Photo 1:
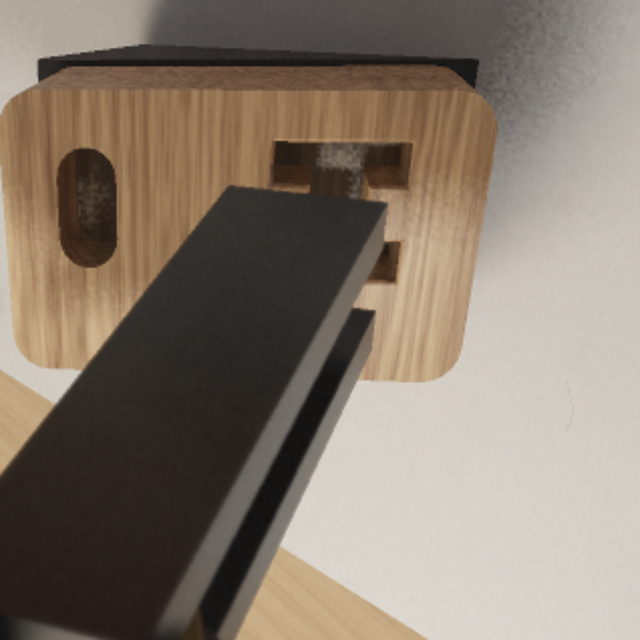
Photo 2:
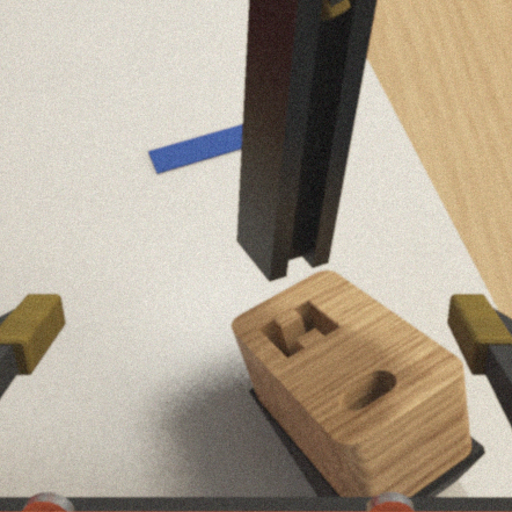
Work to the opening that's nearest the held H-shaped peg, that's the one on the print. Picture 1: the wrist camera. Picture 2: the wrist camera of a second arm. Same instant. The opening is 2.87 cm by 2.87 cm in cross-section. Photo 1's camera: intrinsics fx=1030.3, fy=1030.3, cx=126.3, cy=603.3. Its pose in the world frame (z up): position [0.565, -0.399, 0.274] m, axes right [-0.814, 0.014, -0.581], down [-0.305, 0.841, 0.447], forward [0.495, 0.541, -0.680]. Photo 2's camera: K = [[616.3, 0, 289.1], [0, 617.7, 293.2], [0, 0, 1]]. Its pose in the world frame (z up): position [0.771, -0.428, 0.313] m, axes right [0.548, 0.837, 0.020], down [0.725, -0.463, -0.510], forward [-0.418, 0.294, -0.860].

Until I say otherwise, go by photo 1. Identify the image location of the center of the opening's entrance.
(336, 213)
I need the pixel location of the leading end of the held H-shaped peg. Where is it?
(302, 269)
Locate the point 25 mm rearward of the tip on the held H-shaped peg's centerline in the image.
(259, 340)
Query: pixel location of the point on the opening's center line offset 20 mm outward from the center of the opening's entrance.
(339, 236)
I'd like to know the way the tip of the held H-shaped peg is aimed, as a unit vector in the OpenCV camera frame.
[0.39, -0.67, 0.63]
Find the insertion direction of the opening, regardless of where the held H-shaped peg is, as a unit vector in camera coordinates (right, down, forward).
[0.14, -0.54, 0.83]
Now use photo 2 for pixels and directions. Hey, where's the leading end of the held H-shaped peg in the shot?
(282, 252)
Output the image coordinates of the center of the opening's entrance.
(297, 327)
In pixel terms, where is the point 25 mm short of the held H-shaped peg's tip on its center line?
(288, 202)
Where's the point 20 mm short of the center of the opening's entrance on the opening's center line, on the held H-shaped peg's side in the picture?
(287, 293)
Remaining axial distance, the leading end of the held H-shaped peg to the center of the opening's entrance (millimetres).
45.4 mm
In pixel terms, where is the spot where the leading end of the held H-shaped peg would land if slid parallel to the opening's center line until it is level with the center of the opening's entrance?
(305, 334)
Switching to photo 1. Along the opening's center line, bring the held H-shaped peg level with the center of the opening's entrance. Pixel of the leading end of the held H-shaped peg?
(302, 213)
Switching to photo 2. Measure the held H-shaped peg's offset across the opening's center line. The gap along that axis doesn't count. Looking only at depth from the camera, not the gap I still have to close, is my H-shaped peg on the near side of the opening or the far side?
It's on the near side.
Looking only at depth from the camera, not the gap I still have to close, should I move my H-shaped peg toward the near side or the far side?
Toward the far side.
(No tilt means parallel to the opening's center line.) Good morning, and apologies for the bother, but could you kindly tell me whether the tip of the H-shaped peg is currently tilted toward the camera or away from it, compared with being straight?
Away
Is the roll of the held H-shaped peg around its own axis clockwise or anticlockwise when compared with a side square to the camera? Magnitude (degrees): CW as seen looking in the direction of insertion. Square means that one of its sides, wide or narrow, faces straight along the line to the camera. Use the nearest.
Anticlockwise, 34°
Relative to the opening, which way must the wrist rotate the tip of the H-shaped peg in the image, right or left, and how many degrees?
Right, 18 degrees
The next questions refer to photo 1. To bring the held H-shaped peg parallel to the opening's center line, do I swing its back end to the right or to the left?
Right
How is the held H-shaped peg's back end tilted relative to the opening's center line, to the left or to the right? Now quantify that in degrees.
Left, 15°
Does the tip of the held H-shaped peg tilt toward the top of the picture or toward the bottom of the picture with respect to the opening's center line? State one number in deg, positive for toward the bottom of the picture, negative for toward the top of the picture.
-13
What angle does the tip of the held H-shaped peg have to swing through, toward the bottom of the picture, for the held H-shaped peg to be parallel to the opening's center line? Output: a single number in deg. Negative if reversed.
+13
